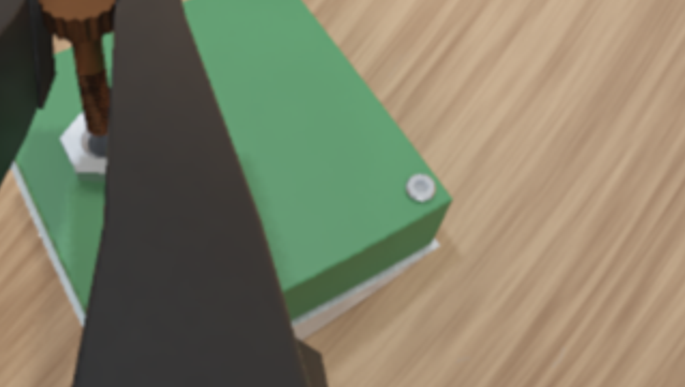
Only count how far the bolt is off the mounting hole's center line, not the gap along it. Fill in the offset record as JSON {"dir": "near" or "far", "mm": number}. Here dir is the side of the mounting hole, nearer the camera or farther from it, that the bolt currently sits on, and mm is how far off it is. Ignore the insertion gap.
{"dir": "near", "mm": 5.8}

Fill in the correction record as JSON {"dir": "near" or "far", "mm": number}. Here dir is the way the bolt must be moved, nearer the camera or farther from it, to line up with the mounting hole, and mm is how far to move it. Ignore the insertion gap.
{"dir": "far", "mm": 5.8}

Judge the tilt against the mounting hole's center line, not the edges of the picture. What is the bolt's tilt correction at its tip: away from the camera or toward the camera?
The tip needs 7.0° away from the camera.

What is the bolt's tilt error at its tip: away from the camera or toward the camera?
The tip is off by 7.0° toward the camera.

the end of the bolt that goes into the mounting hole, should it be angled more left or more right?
right

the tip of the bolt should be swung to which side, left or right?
right

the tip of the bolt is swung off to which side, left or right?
left
